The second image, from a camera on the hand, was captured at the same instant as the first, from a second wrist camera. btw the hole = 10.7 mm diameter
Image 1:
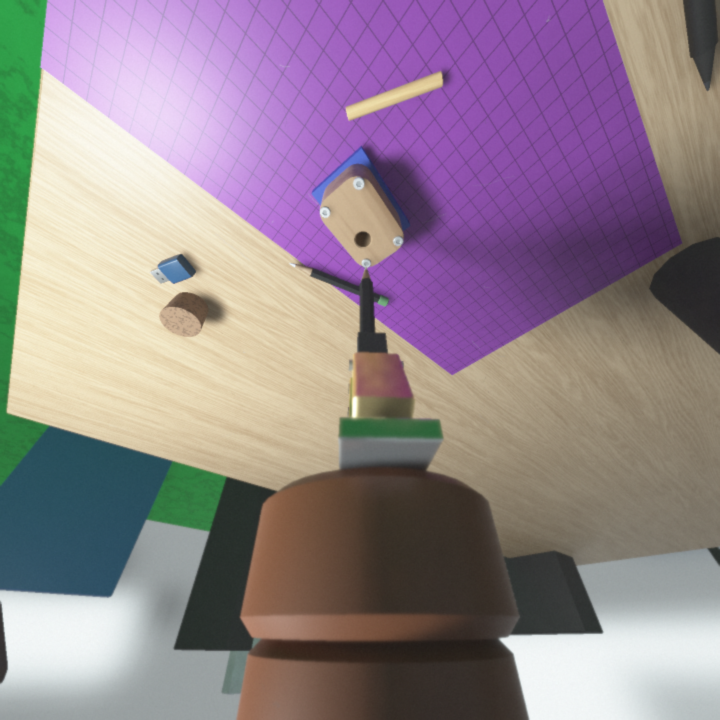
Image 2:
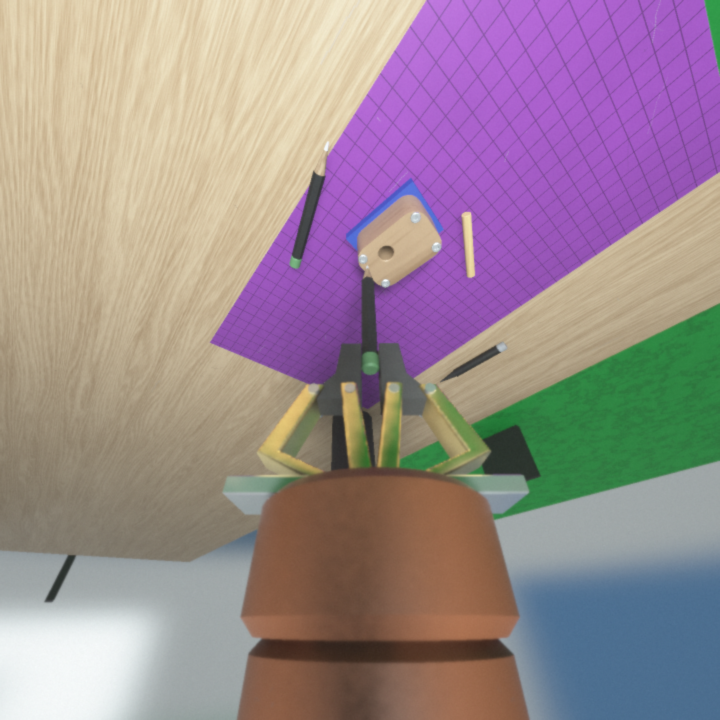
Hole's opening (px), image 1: (363, 239)
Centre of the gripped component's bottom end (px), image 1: (365, 267)
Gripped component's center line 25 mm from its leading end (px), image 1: (366, 289)
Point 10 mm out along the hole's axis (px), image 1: (363, 246)
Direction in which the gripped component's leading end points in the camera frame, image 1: [0.00, -0.75, 0.66]
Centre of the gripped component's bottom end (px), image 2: (367, 266)
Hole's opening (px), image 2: (386, 253)
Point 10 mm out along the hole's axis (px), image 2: (387, 261)
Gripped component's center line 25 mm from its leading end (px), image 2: (367, 288)
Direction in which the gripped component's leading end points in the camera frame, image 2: [0.00, -0.75, 0.66]
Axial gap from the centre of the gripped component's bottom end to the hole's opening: 11 mm
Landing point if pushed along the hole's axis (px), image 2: (366, 257)
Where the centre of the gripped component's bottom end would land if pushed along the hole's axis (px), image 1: (365, 259)
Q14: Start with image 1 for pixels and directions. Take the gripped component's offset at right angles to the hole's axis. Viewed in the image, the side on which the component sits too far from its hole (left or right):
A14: Right
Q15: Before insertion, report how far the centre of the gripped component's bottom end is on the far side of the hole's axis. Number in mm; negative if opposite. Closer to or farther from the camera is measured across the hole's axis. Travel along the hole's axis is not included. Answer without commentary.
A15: +14
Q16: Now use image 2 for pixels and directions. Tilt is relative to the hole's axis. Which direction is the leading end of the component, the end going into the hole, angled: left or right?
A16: right
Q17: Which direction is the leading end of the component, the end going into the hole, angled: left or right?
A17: right
